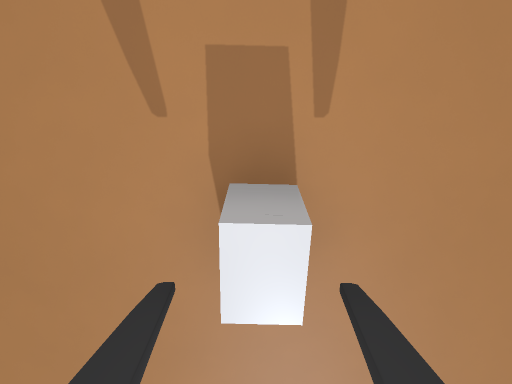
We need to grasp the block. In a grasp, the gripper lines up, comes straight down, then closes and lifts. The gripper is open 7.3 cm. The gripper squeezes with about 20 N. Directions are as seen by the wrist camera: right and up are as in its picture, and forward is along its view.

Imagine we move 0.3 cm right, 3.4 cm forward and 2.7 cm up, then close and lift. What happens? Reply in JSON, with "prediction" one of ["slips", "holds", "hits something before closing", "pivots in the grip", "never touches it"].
{"prediction": "holds"}

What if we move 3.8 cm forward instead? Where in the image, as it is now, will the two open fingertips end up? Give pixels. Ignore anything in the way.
(193, 265) and (320, 265)

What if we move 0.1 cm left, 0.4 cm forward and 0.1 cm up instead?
(176, 282) and (336, 283)

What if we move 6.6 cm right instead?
(324, 286) and (490, 287)

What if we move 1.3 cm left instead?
(145, 286) and (310, 287)

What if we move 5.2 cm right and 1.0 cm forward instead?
(288, 279) and (442, 280)

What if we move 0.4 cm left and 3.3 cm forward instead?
(184, 267) and (316, 268)

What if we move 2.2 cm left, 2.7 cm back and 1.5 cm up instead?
(91, 268) and (298, 269)
